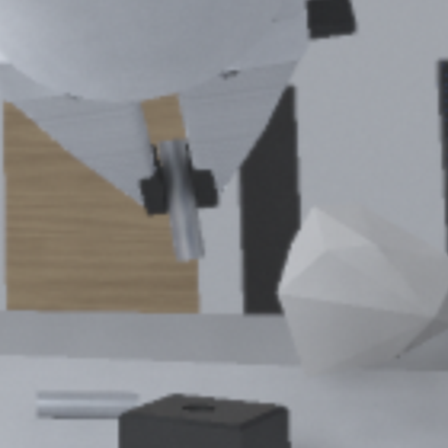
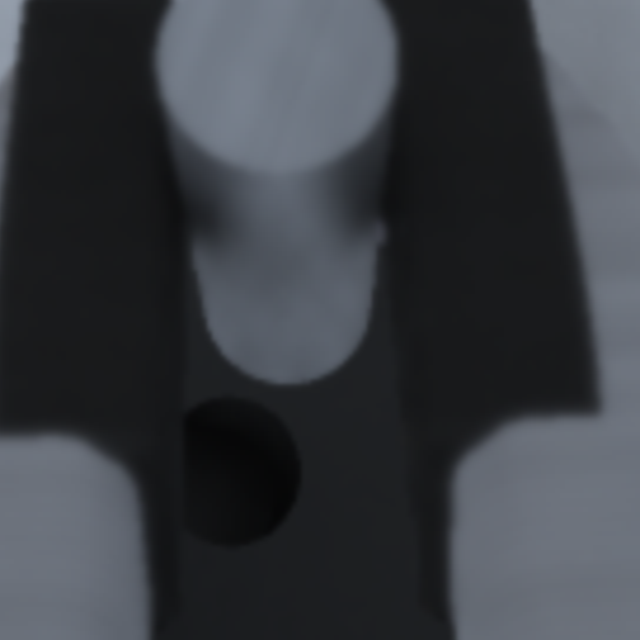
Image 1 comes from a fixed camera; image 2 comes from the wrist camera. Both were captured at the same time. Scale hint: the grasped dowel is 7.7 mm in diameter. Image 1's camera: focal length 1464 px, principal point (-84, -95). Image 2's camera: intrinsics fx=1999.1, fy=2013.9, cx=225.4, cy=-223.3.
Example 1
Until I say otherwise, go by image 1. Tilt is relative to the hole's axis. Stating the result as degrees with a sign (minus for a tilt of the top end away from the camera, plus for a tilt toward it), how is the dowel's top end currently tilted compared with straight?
-3.1°
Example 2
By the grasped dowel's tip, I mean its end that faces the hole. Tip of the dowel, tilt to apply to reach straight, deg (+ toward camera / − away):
-3.1°
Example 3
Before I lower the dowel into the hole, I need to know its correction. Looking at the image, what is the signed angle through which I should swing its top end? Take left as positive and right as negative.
-7.5°
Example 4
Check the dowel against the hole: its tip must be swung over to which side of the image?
Left
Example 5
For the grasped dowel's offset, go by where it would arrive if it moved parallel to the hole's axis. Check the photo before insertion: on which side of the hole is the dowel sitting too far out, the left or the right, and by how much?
The left, 0.9 mm
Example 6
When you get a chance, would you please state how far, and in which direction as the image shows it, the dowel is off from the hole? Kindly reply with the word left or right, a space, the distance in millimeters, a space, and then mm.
left 0.9 mm
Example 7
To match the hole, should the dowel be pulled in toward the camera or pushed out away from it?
Pulled in
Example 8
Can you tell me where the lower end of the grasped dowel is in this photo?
(190, 259)
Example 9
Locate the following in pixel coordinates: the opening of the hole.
(199, 408)
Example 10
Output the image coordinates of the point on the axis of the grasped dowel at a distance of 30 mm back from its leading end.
(172, 144)
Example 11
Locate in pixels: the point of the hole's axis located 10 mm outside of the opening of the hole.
(197, 367)
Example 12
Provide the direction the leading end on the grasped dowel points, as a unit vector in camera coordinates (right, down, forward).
[0.12, 0.97, -0.22]
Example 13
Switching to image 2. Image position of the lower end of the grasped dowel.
(287, 297)
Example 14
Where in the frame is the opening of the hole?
(230, 470)
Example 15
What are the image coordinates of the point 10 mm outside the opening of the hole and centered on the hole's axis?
(247, 448)
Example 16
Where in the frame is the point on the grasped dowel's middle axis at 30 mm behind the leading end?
(277, 66)
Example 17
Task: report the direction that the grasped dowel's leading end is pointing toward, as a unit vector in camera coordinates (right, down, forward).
[0.04, 0.48, 0.88]
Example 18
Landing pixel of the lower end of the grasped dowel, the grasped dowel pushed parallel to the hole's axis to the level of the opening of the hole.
(213, 418)
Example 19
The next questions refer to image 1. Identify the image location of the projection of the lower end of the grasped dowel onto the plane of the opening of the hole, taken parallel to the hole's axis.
(195, 405)
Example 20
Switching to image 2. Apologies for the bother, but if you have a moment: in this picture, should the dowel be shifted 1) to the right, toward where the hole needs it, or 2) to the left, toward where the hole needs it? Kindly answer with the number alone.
1
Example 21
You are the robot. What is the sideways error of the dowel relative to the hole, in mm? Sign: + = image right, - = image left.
-1.0 mm
